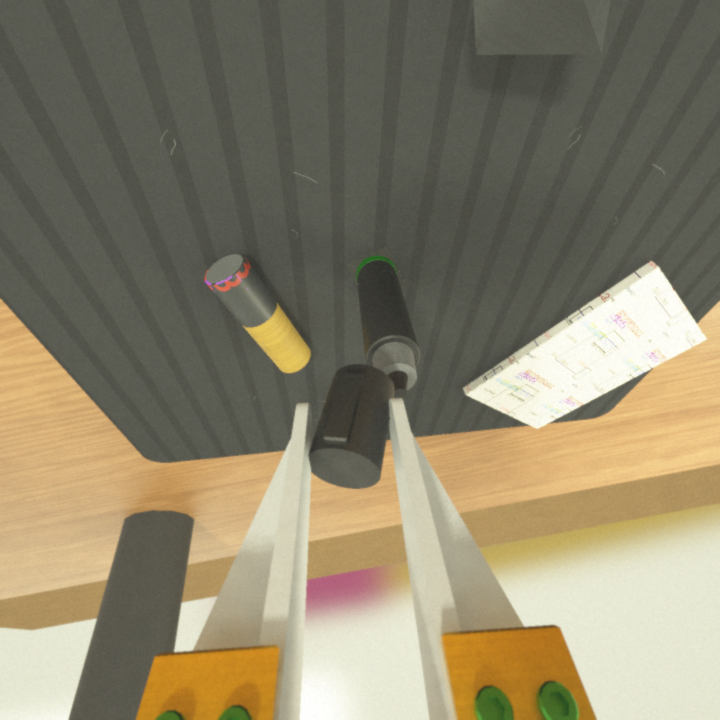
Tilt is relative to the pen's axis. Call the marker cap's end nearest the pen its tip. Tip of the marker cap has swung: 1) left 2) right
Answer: 2
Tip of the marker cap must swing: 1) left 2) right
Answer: 1
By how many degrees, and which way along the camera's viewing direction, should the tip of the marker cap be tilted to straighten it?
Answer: 3.6° away from the camera
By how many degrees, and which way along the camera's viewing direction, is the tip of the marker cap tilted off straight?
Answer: 3.6° toward the camera
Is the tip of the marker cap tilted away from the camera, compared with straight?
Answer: No
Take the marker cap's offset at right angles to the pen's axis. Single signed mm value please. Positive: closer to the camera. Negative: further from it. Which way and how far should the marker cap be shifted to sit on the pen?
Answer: -10.2
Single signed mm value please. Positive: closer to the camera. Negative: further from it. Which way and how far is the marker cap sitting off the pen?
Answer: 10.2
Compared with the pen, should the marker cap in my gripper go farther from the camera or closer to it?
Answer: It should go farther from the camera.
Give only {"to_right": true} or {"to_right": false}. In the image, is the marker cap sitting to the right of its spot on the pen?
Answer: {"to_right": false}
